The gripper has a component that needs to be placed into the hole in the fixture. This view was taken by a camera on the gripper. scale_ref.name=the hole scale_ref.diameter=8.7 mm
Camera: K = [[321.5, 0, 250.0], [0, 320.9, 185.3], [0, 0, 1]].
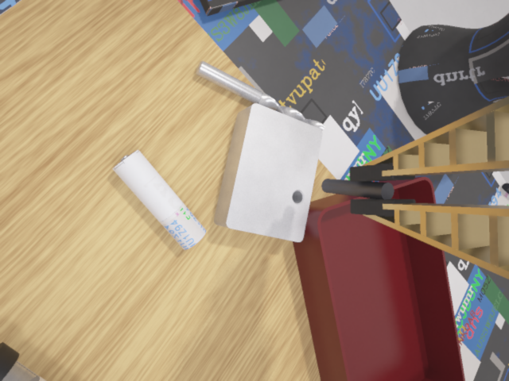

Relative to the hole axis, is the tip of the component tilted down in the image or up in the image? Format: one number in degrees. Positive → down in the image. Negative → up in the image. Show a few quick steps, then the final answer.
Tip at (327, 185)
30 mm back along its center line: (364, 189)
If it were straight, that would be at (365, 184)
The difference has a component of 4.9 px down in the image
At about 1.93 px/mm, that's 4.9 / 1.93 = 2.5 mm
Its back end leans asin(2.5 / 30) = 5° that way, so its tip points up in the image
Final answer: -5
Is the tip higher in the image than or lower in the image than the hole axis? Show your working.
Tip at (327, 185), hole at (298, 197)
Gap along the axis ≈ 32.3 mm
Pushed straight in, it lands at (296, 186)
Its miss has a component of 10.5 px up in the image
Scale that way ≈ 1.44 px/mm
Offset = 10.5 / 1.44 = 7.3 mm
Final answer: higher
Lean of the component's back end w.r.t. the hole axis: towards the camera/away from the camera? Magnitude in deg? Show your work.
If it were straight, the component would be seen about 40° from end-on
It's seen about 39° from end-on
Its back end leans 40 - 39 = 1° towards the camera, so its tip points away from the camera
Final answer: 1° towards
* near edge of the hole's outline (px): (292, 197)
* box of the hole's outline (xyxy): [292, 190, 303, 203]
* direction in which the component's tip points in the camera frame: [-0.43, -0.06, 0.90]
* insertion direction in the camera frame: [-0.44, 0.02, 0.90]
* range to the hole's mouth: 22.5 cm
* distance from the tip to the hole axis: 7.4 mm
